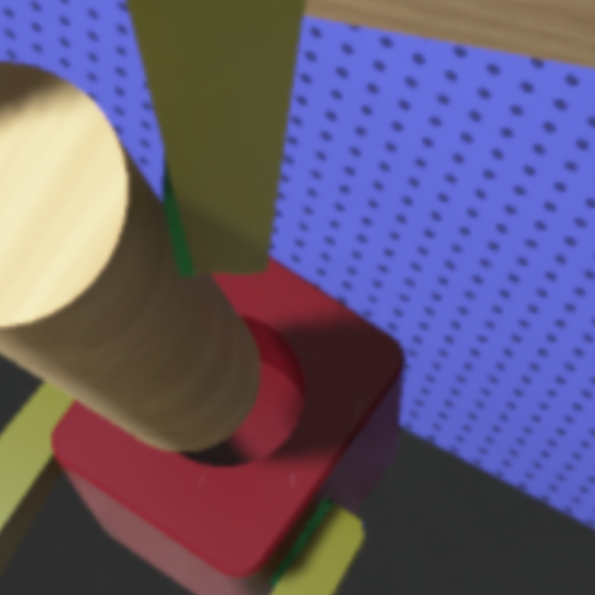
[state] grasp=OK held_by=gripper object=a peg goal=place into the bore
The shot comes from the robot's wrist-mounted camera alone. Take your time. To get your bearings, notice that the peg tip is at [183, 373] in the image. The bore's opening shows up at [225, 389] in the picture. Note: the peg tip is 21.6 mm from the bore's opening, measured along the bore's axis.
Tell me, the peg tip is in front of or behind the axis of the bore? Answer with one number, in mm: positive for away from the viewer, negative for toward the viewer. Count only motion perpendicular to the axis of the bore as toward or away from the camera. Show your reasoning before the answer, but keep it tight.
Tip at [183, 373], bore at [225, 389]
Gap along the axis ≈ 21.6 mm
Pushed straight in, it lands at [200, 425]
Its miss has a component of 28.0 px toward the viewer
Scale that way ≈ 6.8 px/mm
Offset = 28.0 / 6.8 = 4.1 mm
So: -4.1
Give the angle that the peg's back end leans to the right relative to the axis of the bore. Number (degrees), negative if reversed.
-6
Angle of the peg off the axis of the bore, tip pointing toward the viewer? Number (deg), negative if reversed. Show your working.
Tip at [183, 373]
50 mm back along its center line: [89, 282]
If it were straight, that would be at [123, 192]
The difference has a component of 73.1 px toward the viewer
At about 9.94 px/mm, that's 73.1 / 9.94 = 7.4 mm
Its back end leans asin(7.4 / 50) = 9° that way, so its tip points away from the viewer
So: -9
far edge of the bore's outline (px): [203, 316]
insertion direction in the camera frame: [0.03, 0.17, 0.98]
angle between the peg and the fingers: 13 degrees
